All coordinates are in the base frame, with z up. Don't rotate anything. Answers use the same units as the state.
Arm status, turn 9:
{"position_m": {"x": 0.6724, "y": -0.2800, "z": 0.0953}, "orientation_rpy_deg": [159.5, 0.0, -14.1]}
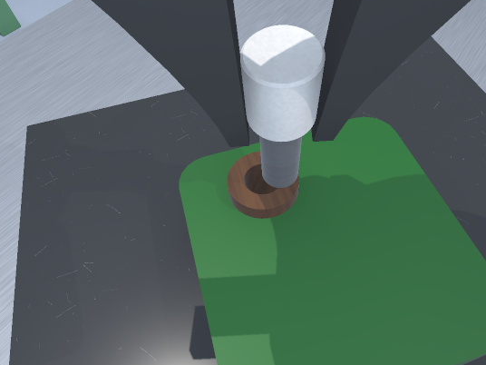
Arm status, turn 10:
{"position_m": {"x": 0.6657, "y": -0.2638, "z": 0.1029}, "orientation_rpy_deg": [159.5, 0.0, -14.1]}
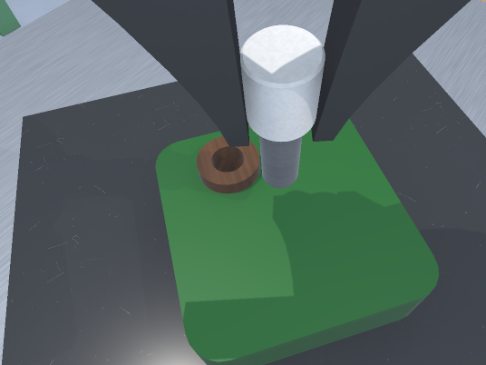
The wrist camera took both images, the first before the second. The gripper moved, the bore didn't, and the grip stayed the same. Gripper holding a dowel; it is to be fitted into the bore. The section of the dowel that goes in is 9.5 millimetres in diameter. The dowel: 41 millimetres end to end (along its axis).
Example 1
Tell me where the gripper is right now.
{"x": 0.6657, "y": -0.2638, "z": 0.1029}
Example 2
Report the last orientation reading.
[159.5, 0.0, -14.1]
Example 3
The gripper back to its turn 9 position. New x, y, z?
{"x": 0.6724, "y": -0.2800, "z": 0.0953}
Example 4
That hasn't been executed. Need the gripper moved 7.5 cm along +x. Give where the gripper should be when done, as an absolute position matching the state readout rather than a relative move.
{"x": 0.7407, "y": -0.2638, "z": 0.1029}
